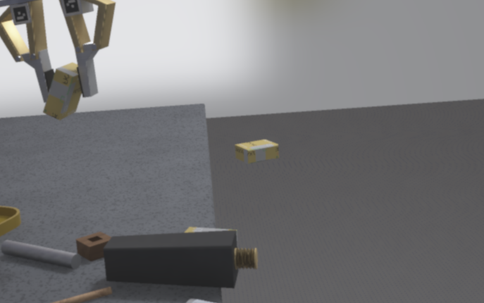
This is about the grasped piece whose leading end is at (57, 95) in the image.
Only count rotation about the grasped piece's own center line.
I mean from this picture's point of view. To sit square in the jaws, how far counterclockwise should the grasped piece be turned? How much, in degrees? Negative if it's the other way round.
+31
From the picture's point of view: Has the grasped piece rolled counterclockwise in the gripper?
No
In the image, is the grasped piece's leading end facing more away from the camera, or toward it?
Toward
